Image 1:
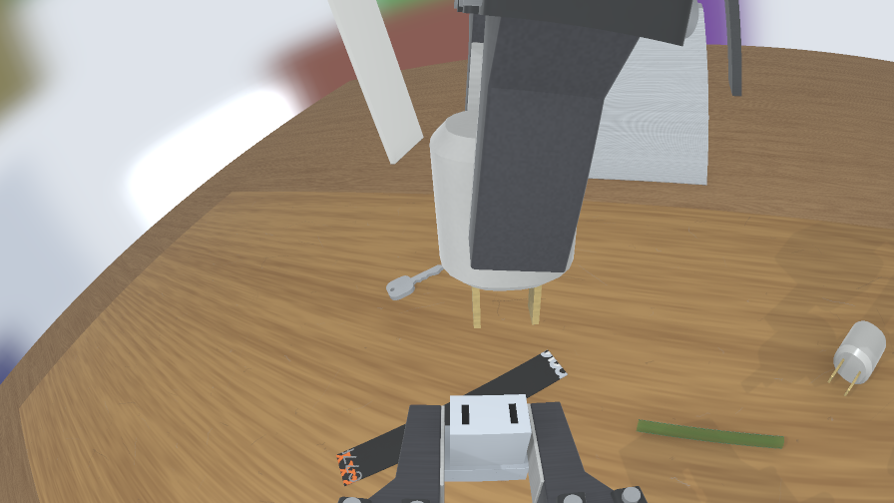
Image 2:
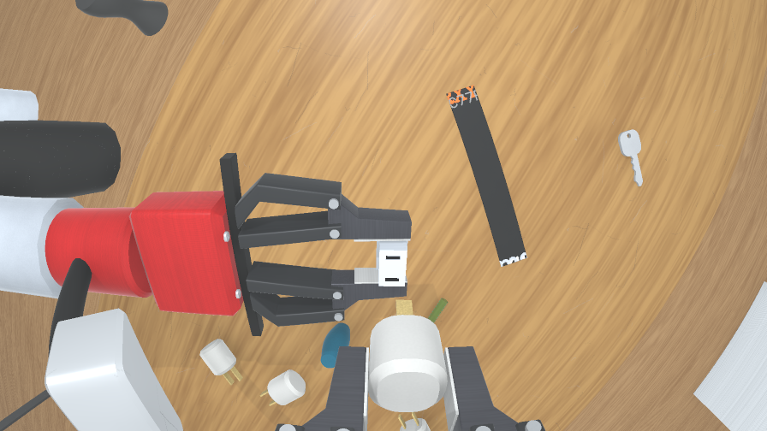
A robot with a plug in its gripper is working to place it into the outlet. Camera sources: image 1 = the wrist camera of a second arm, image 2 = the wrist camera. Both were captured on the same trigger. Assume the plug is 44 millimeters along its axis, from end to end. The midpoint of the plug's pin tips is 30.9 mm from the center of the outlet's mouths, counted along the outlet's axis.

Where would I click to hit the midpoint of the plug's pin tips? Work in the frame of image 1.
(505,318)
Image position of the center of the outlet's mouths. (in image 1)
(489,414)
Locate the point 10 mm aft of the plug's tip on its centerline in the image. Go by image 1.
(505,282)
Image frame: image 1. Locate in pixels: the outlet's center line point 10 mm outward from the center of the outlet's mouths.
(492,390)
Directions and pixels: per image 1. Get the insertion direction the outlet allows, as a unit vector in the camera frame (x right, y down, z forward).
[0.00, 0.85, 0.52]
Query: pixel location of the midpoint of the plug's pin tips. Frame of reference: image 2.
(402,313)
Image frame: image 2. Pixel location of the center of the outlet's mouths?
(392,268)
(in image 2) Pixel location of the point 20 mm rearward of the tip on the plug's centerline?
(404,344)
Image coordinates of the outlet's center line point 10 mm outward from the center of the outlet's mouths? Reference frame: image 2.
(393,280)
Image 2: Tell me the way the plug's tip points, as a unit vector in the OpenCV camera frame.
[0.00, -0.35, 0.94]
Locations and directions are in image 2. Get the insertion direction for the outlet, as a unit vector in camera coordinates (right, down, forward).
[-0.01, -0.41, 0.91]
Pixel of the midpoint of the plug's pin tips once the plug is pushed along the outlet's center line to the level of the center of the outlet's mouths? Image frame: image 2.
(399,272)
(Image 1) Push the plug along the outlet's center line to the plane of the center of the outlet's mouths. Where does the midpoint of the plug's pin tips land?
(495,403)
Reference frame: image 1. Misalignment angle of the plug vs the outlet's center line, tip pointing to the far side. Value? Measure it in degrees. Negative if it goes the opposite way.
1.2
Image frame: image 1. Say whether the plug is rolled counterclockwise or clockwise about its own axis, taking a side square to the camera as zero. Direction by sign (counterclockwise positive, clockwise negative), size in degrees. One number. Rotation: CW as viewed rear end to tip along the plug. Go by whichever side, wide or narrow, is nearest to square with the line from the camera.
6.6
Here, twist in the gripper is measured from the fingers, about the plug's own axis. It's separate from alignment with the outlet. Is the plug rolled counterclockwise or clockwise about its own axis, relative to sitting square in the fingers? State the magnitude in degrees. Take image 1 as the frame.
0.0°
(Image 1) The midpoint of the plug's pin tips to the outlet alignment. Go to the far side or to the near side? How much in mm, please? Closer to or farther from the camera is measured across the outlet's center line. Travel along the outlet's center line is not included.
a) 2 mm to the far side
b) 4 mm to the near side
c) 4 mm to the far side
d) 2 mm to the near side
b
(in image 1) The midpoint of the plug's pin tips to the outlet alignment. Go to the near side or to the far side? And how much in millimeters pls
4 mm to the near side
